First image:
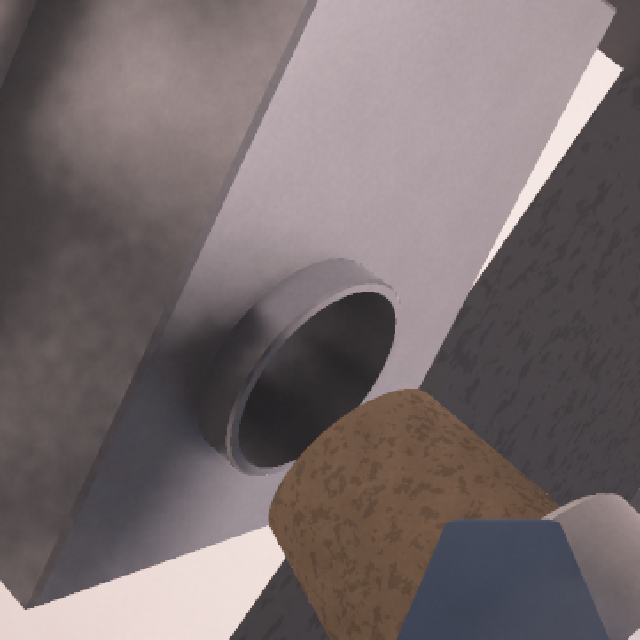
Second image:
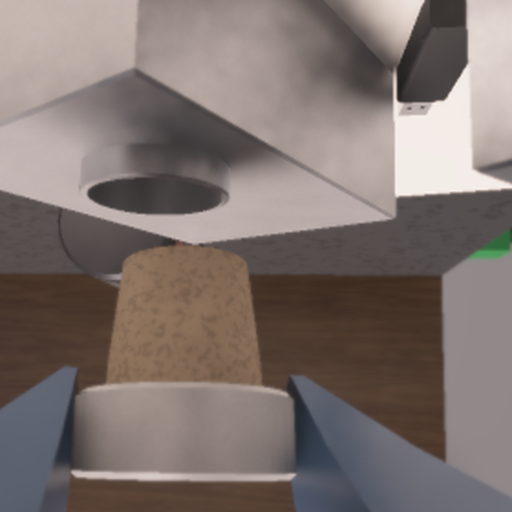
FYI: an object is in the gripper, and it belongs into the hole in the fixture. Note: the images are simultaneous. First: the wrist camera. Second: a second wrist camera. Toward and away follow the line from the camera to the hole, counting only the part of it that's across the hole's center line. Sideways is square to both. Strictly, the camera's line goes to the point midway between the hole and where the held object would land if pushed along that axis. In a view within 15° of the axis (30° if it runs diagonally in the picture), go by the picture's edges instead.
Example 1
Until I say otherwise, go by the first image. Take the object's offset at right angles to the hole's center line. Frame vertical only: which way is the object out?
Toward the bottom
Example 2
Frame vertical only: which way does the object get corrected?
Toward the top
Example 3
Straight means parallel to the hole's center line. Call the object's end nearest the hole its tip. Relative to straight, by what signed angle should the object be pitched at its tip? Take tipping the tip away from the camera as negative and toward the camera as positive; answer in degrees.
+3°
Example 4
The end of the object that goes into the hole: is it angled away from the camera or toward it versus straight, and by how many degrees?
Away from the camera, 3°
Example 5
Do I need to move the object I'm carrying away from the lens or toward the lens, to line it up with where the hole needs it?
I need to move it away from the lens.
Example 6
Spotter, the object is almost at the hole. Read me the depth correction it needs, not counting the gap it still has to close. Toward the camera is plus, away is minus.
-8.5 mm
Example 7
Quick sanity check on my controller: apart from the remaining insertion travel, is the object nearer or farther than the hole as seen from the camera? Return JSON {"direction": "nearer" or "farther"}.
{"direction": "nearer"}
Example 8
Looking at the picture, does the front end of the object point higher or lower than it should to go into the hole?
higher
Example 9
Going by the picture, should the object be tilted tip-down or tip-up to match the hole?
tip-down
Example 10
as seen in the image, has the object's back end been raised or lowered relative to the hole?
it's been lowered.
